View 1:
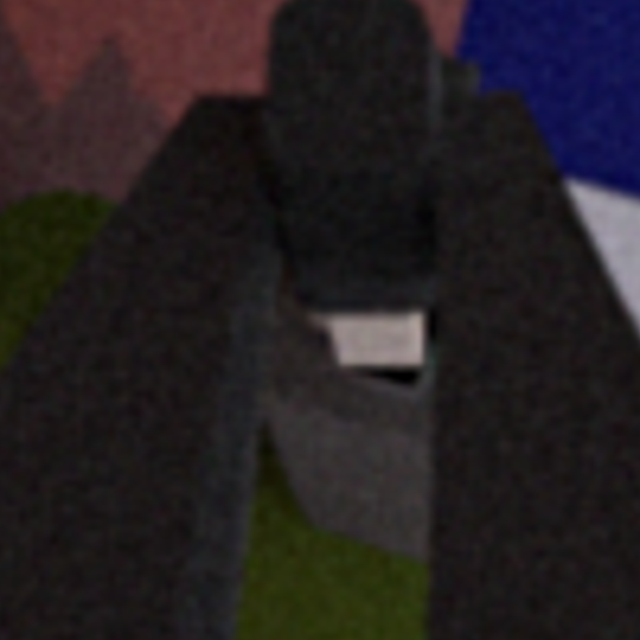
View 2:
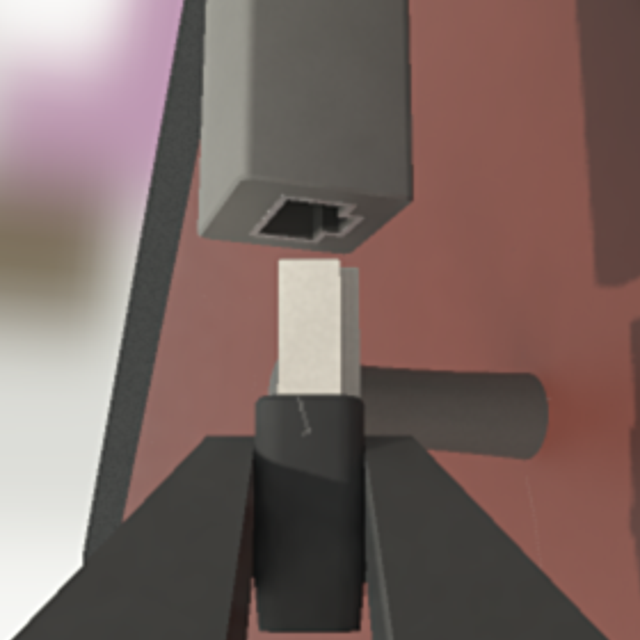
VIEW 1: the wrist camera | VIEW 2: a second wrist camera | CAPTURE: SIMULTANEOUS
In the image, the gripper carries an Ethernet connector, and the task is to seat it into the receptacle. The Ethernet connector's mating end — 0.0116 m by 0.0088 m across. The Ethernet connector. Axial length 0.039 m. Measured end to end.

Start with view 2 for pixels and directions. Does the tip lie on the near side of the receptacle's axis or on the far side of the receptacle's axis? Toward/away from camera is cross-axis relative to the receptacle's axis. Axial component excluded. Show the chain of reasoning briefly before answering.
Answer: View 2: tip at (309, 272), receptacle at (300, 220)
View 1: tip at (382, 298), receptacle at (398, 313)
Let g be the gap along the axis, d the offset away from view 2's camera, and s the offset to the right in view 2
s ≈ 1.0 mm
In view 2 it looks 5.9 mm out along the axis: 0.94 g + 0.35 d = 5.9
In view 1 it looks 1.3 mm out along the axis: 0.32 g + 0.94 d + 0.14 s = 1.3
Solving: g = 6.7 mm, d = -1.0 mm
So: near side
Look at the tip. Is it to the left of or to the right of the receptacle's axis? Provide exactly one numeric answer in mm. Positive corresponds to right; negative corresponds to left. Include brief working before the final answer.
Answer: Tip at (309, 272), receptacle at (300, 220)
Gap along the axis ≈ 6.7 mm
Pushed straight in, it lands at (309, 217)
Its miss has a component of 8.9 px right
Scale that way ≈ 8.6 px/mm
Offset = 8.9 / 8.6 = 1.0 mm
So: 1.0
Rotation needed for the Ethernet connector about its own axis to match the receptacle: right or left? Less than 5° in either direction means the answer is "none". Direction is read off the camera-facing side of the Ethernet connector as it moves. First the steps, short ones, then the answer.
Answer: Across its tip, its midline runs from (270, 272) to (348, 272)
Matched to the receptacle, that would run from (272, 269) to (345, 275)
So it's rolled about 19° left
So: right
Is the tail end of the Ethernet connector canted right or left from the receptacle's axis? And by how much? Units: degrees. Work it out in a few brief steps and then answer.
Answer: Tip at (309, 272)
30 mm back along its center line: (309, 542)
If it were straight, that would be at (307, 541)
The difference has a component of 1.7 px right
At about 9.36 px/mm, that's 1.7 / 9.36 = 0.2 mm
Its tail end leans asin(0.2 / 30) = 0° that way
So: 0°
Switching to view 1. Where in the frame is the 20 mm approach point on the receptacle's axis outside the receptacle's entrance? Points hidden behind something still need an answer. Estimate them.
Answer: (386, 230)
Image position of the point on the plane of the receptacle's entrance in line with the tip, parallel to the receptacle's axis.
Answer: (386, 324)
